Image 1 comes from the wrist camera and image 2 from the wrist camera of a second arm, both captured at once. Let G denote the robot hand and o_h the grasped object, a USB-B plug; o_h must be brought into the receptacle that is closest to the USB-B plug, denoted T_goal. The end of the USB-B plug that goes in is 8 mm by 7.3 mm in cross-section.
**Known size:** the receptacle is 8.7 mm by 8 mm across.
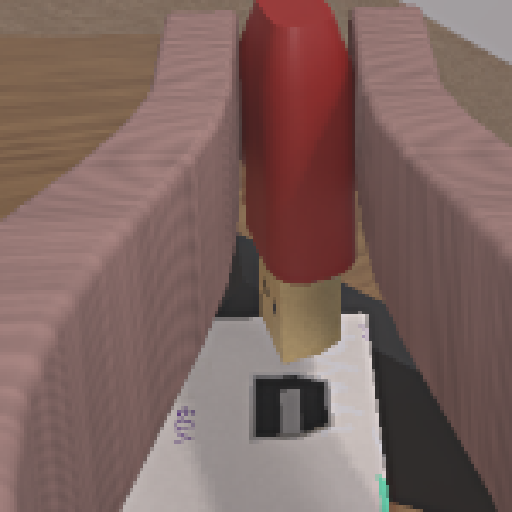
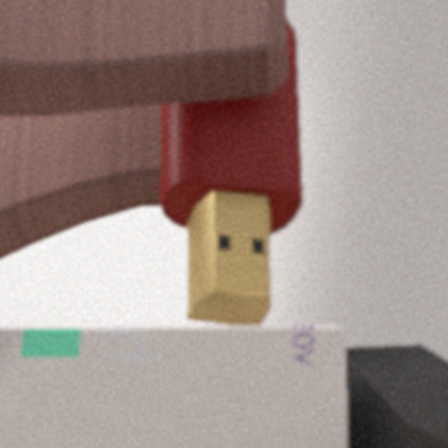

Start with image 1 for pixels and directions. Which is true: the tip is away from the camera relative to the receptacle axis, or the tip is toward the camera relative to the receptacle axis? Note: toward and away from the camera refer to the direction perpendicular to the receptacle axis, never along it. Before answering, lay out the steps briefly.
Image 1: tip at (302, 332), receptacle at (290, 405)
Image 2: tip at (232, 309), receptacle at (188, 366)
Let g be the gap along the axis, d the offset away from image 1's camera, and s the offset to the right in image 1
s ≈ 1.8 mm
In image 1 it looks 7.1 mm out along the axis: 0.75 g + 0.66 d - 0.01 s = 7.1
In image 2 it looks 4.2 mm across the axis (right is positive): 1.0 d - 0.08 s = 4.2
Solving: g = 5.7 mm, d = 4.3 mm
Answer: away

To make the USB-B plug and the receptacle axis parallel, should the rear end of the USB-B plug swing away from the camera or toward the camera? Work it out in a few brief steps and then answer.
If it were straight, the USB-B plug would be seen about 51° from end-on
It's seen about 49° from end-on
Its rear end leans 51 - 49 = 2° toward the camera, so its tip points away from the camera
Answer: away

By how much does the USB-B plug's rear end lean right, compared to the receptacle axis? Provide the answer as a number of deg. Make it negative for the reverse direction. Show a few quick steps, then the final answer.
Tip at (302, 332)
30 mm back along its center line: (295, 95)
If it were straight, that would be at (290, 90)
The difference has a component of 4.7 px right
At about 9.4 px/mm, that's 4.7 / 9.4 = 0.5 mm
Its rear end leans asin(0.5 / 30) = 1° that way, so its tip points left
Answer: 1

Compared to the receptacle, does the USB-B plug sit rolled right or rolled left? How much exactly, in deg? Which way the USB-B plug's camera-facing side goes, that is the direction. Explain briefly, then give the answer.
Across its tip, its midline runs from (271, 340) to (332, 324)
Matched to the receptacle, that would run from (270, 333) to (334, 331)
So it's rolled about 18° right
Answer: 18° right

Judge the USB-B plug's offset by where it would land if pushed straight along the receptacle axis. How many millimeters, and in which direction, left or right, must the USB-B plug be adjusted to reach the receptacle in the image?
1.8 mm, left
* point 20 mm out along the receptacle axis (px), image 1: (282, 245)
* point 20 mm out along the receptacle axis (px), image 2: (196, 203)
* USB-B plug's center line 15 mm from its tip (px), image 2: (230, 187)
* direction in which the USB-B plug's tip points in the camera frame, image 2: [-0.08, 0.91, -0.40]
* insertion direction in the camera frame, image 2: [-0.12, 0.90, -0.41]
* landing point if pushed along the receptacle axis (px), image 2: (230, 358)
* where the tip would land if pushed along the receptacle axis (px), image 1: (304, 375)

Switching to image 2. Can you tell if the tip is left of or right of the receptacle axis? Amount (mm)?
4.2 mm right

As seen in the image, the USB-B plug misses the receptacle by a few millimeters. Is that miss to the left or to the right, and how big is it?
To the right, 4.2 mm
